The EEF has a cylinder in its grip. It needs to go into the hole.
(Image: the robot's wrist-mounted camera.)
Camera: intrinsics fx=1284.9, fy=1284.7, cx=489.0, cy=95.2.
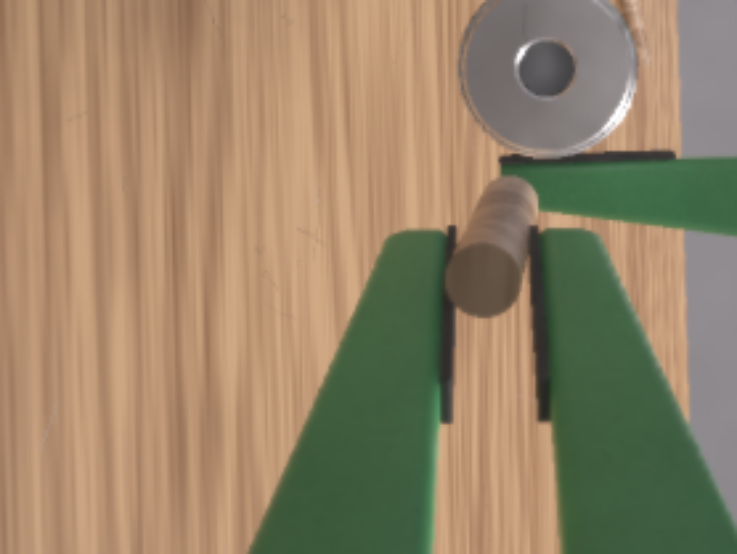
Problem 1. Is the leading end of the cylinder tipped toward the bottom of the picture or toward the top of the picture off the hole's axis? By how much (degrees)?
up, 4°
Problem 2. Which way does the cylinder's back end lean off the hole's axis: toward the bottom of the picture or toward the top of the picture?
down
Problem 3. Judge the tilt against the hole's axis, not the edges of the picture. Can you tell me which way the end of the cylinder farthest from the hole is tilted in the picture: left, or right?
Left
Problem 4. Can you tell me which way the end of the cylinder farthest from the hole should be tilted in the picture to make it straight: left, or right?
Right
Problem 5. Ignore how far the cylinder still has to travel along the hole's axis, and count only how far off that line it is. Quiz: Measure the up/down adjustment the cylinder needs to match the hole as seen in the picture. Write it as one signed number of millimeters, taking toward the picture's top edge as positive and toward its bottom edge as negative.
+13.6 mm
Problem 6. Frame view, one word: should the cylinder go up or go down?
up
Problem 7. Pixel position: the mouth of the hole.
[546, 68]
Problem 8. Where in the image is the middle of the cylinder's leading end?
[509, 204]
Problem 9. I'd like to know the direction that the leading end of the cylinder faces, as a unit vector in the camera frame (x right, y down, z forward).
[0.08, -0.10, 0.99]
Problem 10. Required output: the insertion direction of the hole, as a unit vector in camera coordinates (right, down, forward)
[0.05, -0.03, 1.00]
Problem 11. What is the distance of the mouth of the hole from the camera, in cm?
14.1 cm
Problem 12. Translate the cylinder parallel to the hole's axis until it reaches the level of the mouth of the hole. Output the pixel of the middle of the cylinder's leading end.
[512, 192]
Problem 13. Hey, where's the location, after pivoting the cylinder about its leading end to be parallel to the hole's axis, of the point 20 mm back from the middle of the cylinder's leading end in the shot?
[502, 232]
